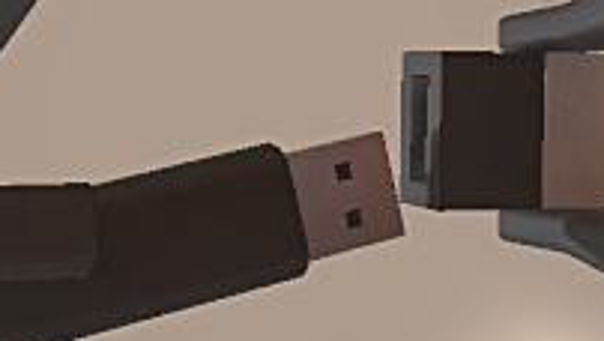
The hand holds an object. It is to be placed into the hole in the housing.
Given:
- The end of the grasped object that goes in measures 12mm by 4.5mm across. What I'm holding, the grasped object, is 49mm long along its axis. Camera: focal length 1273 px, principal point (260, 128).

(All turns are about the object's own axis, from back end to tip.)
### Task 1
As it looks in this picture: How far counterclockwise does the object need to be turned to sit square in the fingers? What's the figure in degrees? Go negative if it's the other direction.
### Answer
18
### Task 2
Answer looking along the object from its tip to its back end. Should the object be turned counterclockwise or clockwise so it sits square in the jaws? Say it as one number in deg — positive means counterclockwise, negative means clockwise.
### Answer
-18
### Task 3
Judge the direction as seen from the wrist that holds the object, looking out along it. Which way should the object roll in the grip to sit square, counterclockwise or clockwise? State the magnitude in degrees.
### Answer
Counterclockwise, 18°
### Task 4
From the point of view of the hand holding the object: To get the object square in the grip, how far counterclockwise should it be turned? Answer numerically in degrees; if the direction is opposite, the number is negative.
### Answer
18
